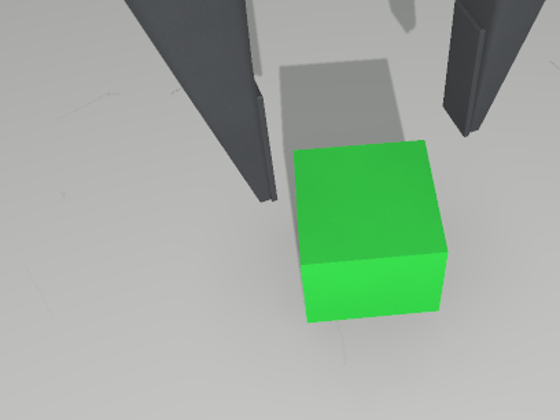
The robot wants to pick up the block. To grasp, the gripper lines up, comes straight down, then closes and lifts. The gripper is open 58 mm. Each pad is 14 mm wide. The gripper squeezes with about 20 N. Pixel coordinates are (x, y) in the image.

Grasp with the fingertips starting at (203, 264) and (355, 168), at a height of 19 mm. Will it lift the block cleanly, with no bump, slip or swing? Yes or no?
No
